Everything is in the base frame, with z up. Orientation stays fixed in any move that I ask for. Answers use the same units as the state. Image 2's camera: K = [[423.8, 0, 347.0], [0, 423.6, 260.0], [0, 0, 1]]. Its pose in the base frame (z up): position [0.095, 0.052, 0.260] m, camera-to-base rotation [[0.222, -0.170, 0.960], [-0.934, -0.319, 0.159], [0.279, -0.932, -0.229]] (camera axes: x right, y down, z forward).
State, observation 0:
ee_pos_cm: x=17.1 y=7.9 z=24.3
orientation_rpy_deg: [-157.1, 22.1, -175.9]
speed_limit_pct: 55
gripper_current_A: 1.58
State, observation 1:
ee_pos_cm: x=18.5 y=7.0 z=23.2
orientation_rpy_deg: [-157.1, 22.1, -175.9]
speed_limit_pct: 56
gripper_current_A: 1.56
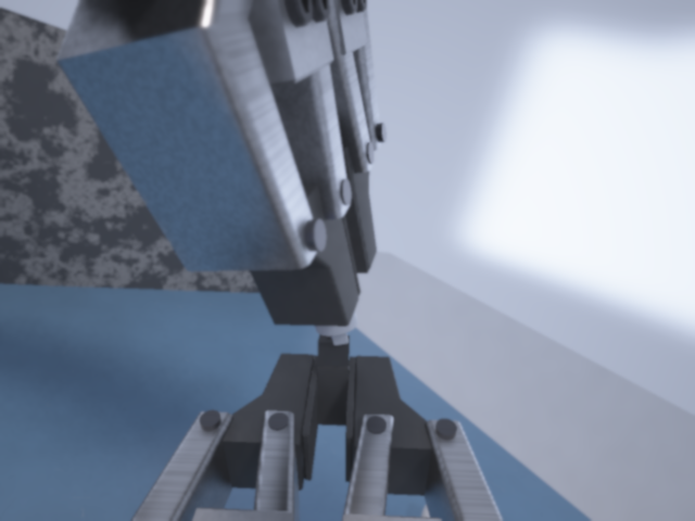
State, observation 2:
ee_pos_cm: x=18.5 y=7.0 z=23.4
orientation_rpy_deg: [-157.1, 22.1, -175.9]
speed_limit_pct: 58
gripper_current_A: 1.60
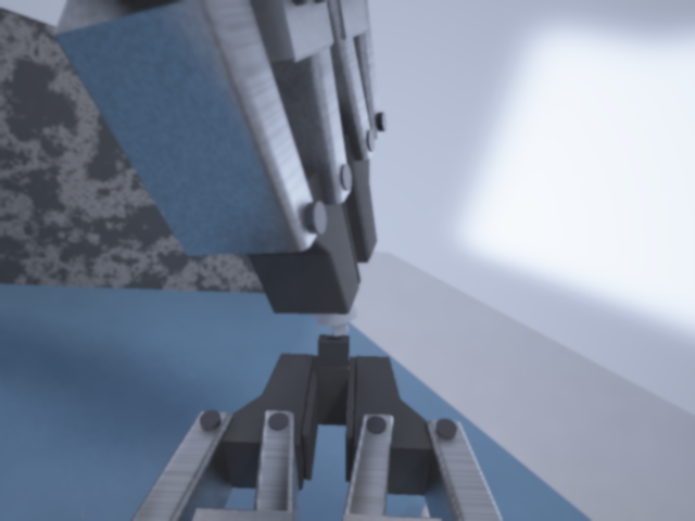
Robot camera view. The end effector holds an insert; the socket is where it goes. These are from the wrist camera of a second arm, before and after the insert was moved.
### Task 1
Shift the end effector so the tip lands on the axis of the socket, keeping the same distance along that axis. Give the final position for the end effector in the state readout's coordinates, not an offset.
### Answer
x=18.9 y=7.3 z=23.3
